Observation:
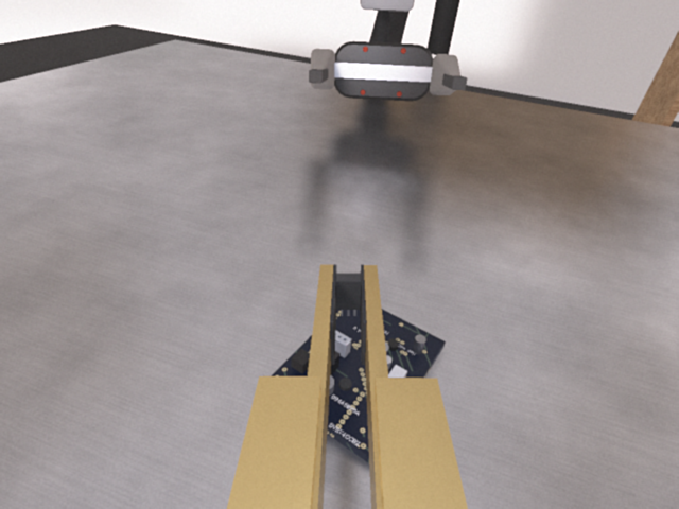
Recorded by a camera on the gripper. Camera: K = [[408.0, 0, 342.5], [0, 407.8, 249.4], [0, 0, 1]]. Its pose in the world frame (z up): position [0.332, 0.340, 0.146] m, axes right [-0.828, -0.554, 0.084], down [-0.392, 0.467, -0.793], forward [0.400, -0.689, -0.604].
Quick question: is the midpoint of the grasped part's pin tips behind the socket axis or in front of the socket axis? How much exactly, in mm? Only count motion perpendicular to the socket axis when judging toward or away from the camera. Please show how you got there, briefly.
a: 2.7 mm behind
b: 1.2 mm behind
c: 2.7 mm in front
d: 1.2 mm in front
Lower end at [348, 315], socket at [339, 336]
Gap along the axis ≈ 14.6 mm
Pushed straight in, it lands at [345, 339]
Its miss has a component of 2.3 px toward the viewer
Scale that way ≈ 1.85 px/mm
Offset = 2.3 / 1.85 = 1.2 mm
So: d

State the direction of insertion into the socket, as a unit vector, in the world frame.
[0.00, 0.00, -1.00]

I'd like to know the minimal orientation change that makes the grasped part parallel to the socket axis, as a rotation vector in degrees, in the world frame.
[15, 4, 0]

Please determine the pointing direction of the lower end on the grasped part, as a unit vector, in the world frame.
[0.07, -0.26, -0.96]

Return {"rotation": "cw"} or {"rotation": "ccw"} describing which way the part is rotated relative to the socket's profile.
{"rotation": "ccw"}

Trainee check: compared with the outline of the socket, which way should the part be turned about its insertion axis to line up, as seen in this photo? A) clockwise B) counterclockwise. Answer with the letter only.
A

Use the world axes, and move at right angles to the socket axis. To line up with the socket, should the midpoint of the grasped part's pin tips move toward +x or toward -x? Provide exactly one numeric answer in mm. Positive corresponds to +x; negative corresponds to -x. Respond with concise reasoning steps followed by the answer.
Move to the right ≈ -2.4 mm, along [-0.88, -0.47, 0.00]
Move away from the viewer ≈ 1.2 mm, along [0.47, -0.88, 0.00]
x: -2.4 × -0.88 + 1.2 × 0.47 = 2.7 mm
So: +2.7

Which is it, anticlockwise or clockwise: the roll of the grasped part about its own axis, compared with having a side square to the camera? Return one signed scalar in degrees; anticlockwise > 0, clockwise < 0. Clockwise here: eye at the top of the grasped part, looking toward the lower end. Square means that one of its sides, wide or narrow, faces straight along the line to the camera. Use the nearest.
0

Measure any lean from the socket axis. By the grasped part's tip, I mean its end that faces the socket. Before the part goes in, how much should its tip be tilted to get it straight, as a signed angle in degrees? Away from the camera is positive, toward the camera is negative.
-15°

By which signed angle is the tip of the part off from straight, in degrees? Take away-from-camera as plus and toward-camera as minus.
+15°
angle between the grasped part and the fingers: 69 degrees
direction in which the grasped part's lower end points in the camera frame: [0.01, 0.61, 0.79]
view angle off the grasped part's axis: 29 degrees
